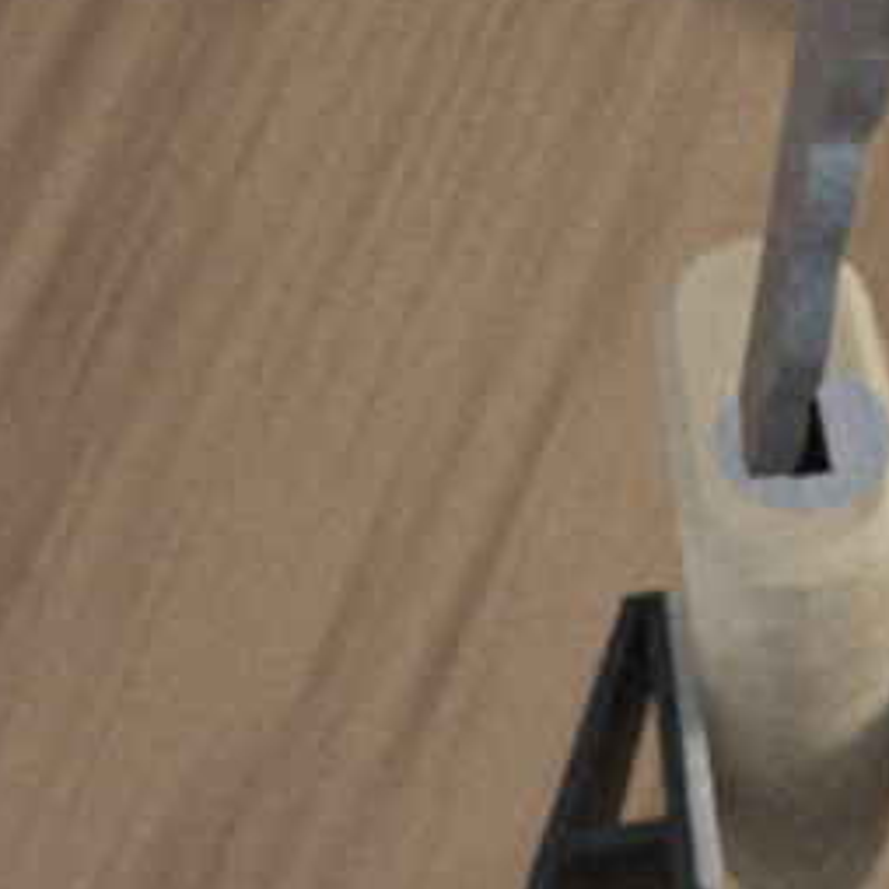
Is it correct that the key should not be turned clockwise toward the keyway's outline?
No

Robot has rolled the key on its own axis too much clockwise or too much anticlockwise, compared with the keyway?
anticlockwise

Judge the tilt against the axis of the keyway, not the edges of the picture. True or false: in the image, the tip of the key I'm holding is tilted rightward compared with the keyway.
False

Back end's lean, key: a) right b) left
a

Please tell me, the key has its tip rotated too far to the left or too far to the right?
Too far to the left.

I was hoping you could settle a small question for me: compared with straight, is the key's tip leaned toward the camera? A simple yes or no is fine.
Yes

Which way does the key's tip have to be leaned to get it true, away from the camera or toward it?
Away

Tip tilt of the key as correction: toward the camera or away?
As correction, the tip should be tilted 5.0° away from the camera.

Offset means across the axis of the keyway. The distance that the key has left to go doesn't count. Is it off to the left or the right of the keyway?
left

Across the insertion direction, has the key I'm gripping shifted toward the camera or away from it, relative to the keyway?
It has shifted toward the camera.

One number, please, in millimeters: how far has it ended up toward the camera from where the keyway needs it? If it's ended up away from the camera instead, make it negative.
+11.7 mm

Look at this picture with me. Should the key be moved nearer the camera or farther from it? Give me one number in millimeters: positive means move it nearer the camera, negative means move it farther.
-11.7 mm
